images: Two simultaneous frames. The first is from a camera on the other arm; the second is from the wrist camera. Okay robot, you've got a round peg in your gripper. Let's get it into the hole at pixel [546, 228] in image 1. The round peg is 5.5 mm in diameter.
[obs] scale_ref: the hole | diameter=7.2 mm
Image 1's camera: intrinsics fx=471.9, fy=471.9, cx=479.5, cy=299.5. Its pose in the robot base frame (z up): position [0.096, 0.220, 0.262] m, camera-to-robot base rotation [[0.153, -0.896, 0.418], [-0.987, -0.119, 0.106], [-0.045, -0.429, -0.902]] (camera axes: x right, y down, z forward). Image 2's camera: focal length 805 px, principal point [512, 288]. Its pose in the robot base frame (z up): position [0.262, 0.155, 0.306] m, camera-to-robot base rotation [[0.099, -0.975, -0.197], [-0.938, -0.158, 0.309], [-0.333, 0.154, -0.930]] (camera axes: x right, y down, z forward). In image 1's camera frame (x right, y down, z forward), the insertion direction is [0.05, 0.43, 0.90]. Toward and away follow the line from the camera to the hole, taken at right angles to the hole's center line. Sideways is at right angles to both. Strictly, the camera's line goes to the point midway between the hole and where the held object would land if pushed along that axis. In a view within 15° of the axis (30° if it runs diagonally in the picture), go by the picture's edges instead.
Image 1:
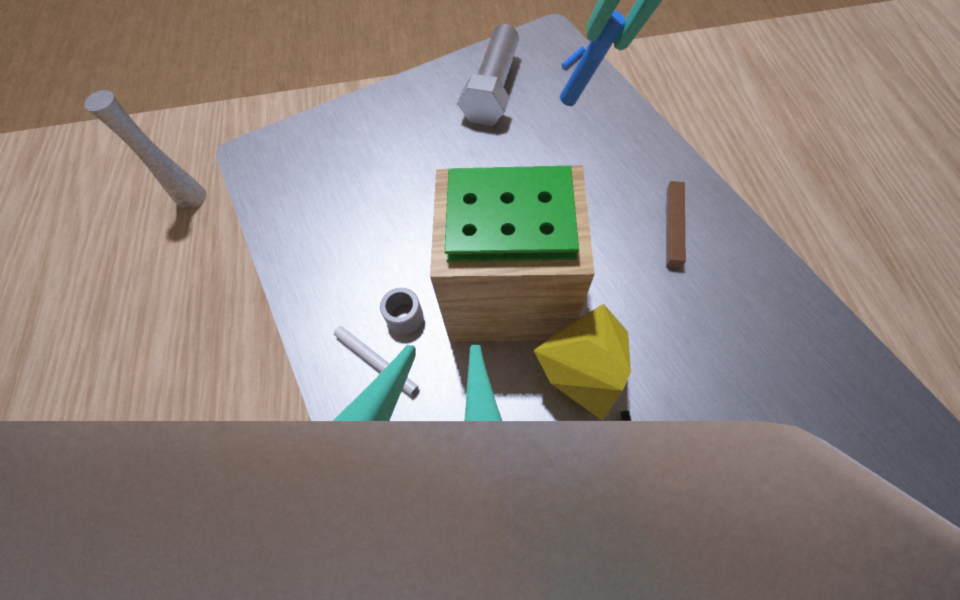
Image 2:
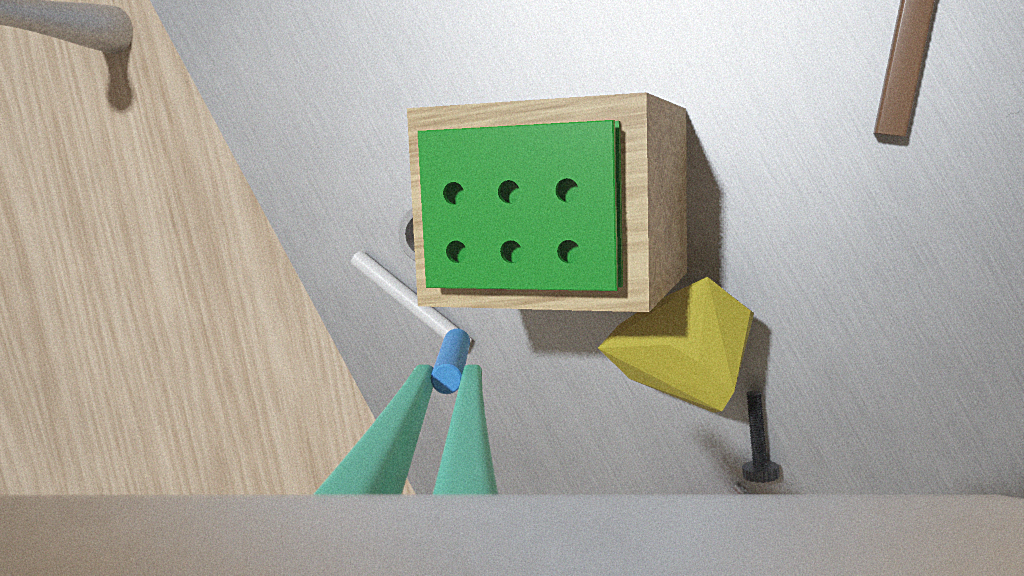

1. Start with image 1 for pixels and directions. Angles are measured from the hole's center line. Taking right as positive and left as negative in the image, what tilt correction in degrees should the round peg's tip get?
19°
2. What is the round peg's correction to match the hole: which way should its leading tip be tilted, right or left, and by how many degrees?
Right, 19 degrees
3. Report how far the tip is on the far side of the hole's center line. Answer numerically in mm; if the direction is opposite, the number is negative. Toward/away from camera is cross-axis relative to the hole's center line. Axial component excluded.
-9.3
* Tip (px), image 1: [567, 100]
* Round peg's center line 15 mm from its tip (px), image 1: [591, 59]
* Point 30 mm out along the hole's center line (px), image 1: [552, 188]
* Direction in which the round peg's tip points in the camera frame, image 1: [-0.29, 0.39, 0.88]
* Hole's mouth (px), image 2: [568, 251]
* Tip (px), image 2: [457, 340]
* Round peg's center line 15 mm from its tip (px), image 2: [451, 359]
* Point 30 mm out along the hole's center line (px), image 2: [538, 264]
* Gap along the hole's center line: 83.7 mm
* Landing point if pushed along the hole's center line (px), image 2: [565, 281]
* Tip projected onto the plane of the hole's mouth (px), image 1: [545, 245]
